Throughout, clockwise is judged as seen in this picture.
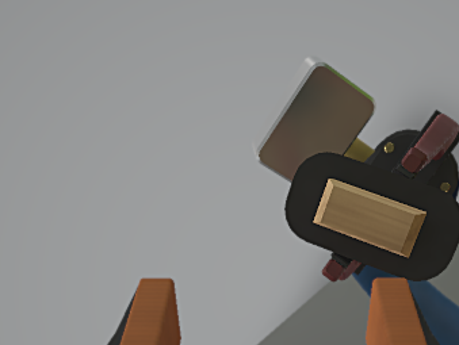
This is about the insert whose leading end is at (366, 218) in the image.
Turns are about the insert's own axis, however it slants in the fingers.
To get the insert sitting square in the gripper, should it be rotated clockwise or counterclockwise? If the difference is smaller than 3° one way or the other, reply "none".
Clockwise

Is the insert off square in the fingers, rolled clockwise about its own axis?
No
